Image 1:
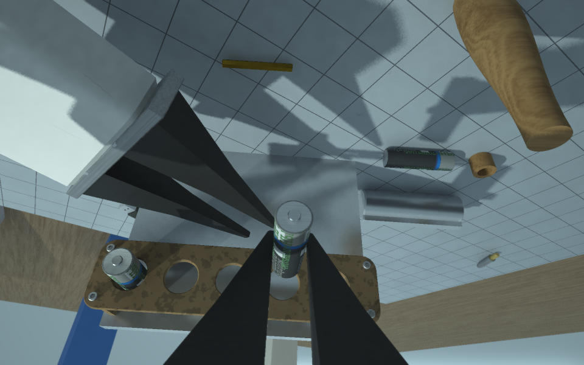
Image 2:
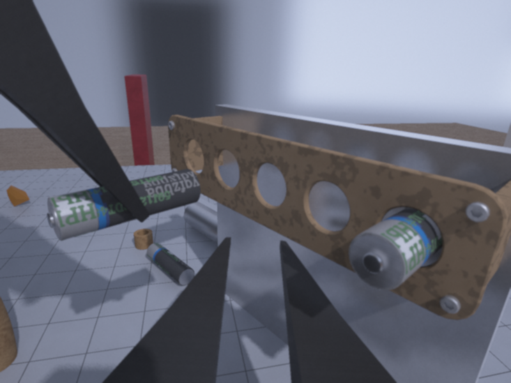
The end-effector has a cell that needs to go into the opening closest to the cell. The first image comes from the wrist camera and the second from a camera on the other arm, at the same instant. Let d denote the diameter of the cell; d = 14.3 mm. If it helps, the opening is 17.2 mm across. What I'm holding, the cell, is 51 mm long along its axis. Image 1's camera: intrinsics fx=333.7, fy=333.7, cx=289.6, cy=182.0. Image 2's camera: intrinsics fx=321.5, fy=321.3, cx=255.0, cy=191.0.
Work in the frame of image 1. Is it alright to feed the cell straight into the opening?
Not yet. Shift the cell 4.1 mm toward the viewer. Then guide it straight in.
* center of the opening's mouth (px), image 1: (282, 282)
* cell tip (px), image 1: (286, 264)
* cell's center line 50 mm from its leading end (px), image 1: (294, 216)
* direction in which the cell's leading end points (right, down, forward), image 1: [-0.07, 0.56, 0.83]
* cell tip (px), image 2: (191, 185)
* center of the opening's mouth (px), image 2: (226, 169)
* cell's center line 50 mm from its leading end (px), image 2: (53, 219)
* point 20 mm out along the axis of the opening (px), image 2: (186, 178)
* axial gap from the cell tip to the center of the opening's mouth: 17.1 mm
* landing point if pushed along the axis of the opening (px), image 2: (224, 177)
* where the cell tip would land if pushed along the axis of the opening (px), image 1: (284, 275)
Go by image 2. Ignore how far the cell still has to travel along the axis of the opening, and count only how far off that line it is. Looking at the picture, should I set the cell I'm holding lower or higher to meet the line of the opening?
higher
